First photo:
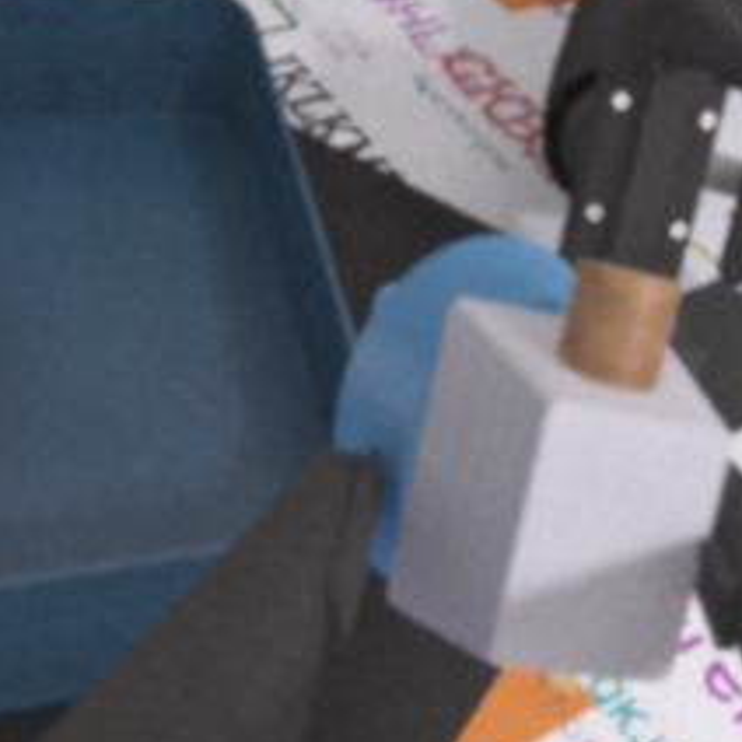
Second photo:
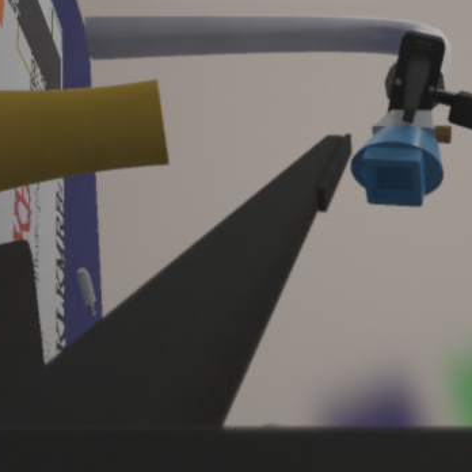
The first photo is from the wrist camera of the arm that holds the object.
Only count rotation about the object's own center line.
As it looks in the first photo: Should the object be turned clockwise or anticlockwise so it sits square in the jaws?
Anticlockwise
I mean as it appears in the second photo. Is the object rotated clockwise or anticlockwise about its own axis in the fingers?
Anticlockwise
